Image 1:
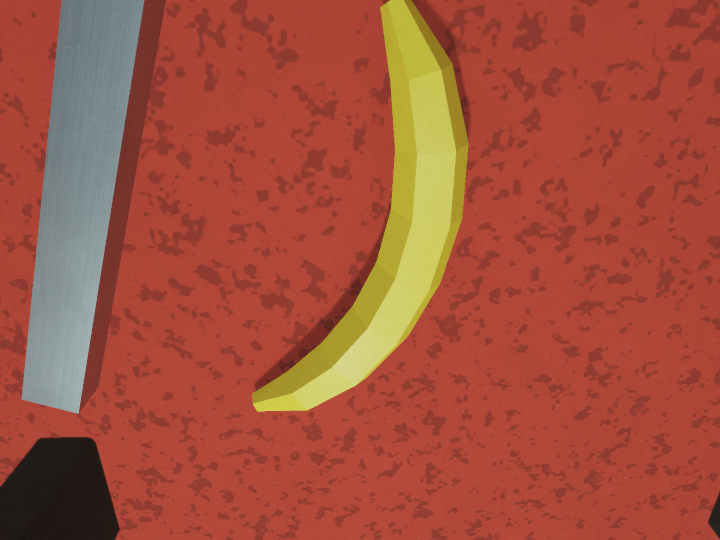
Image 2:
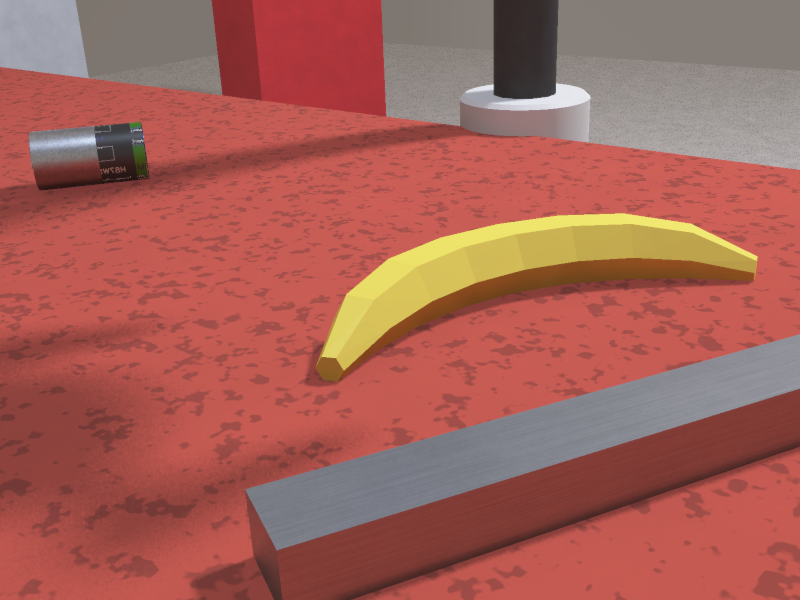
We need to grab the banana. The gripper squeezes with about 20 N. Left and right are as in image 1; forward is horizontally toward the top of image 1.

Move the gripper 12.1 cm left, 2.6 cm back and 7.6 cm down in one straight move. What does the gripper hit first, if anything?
Nothing

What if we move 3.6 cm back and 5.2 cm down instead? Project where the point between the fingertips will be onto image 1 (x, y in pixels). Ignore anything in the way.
(390, 430)

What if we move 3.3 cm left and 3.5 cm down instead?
(252, 357)
